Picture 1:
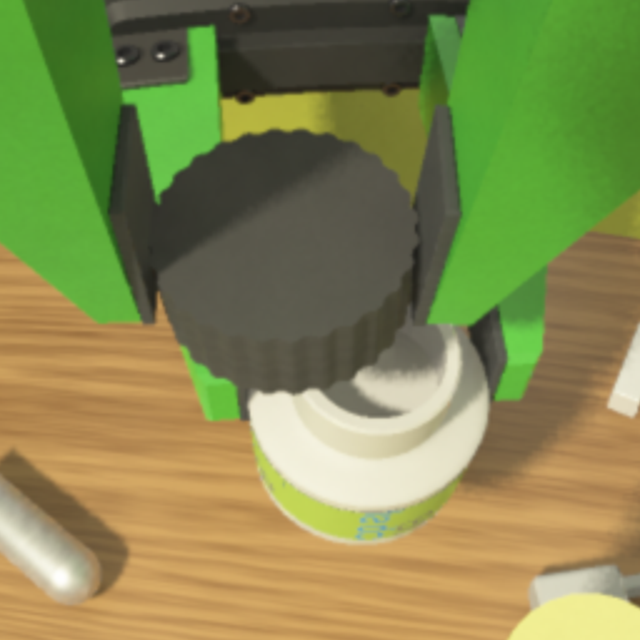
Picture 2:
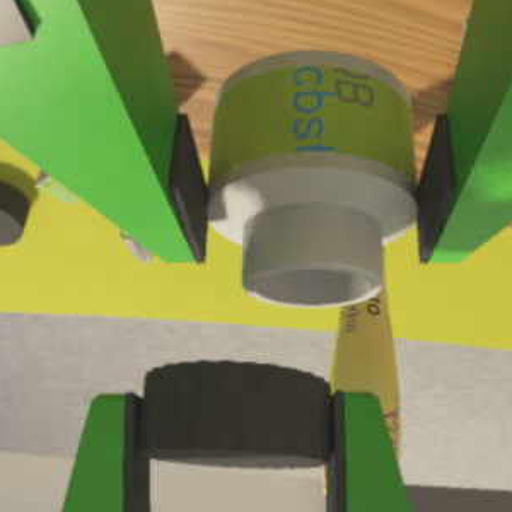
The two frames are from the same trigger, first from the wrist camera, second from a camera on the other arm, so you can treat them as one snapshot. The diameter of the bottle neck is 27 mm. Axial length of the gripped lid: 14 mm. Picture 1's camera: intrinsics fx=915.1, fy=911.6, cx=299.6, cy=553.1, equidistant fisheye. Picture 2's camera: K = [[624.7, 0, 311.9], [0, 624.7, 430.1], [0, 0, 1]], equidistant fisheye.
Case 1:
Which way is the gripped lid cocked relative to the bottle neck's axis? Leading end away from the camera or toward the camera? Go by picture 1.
toward
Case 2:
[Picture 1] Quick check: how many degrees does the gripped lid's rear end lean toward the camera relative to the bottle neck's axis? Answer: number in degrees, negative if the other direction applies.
-2.9
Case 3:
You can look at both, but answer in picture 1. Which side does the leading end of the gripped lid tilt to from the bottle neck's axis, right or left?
right
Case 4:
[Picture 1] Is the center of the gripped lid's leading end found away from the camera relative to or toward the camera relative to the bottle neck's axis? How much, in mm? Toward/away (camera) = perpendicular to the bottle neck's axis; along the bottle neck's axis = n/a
0.0 mm
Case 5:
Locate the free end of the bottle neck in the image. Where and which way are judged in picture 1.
x=376, y=353
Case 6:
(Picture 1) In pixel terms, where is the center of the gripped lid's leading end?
x=287, y=286
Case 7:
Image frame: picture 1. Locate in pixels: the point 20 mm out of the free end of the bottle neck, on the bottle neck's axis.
x=388, y=289
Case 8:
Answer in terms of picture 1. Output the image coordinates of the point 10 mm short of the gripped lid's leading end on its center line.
x=283, y=244
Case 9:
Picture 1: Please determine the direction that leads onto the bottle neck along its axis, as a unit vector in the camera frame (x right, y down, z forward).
[0.00, 0.23, 0.97]
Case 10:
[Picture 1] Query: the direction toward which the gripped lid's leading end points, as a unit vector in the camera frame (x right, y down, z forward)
[0.04, 0.28, 0.96]
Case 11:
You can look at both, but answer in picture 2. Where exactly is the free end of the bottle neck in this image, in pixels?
x=312, y=288
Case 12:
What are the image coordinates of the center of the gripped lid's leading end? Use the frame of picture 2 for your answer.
x=237, y=383
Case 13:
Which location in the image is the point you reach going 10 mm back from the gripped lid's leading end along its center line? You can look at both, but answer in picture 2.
x=234, y=438
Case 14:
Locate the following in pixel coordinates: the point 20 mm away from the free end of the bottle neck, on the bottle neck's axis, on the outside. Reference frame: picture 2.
x=312, y=393
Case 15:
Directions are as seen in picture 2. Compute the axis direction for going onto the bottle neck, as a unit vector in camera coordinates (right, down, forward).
[0.00, -1.00, 0.09]
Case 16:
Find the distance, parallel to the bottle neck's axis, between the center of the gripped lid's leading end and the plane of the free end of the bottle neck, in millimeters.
18.6 mm
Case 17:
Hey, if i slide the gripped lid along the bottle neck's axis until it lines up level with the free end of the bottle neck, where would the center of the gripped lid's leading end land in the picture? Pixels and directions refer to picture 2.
x=240, y=285
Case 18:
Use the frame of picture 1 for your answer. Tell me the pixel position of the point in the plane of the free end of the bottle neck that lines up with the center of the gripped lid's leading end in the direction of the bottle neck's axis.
x=288, y=345
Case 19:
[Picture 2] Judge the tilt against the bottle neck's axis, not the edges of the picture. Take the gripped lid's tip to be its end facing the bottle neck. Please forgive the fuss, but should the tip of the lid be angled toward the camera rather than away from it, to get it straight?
Yes
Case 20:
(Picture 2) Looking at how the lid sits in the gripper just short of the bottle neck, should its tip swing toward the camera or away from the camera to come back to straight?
Its tip should swing 3.2° toward the camera.
